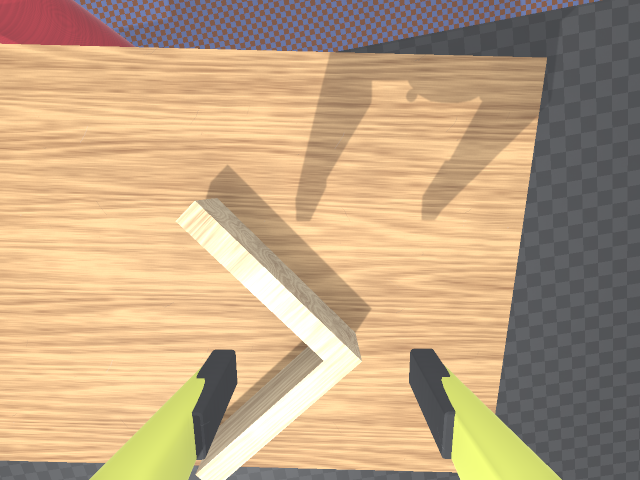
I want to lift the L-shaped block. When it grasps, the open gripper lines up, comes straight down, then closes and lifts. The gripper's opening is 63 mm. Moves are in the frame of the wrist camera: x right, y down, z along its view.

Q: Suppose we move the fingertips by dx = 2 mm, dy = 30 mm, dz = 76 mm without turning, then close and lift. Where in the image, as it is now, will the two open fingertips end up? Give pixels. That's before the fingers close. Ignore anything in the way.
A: (273, 362) and (375, 362)

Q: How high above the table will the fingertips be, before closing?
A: 18 mm

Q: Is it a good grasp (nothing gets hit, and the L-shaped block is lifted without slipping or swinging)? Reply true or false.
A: true
